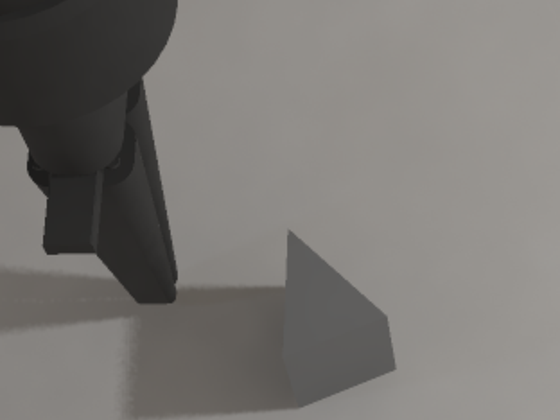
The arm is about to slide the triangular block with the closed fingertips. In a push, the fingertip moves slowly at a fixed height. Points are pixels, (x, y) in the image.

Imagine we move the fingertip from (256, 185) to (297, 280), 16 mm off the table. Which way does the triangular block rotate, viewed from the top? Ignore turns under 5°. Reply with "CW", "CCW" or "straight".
straight
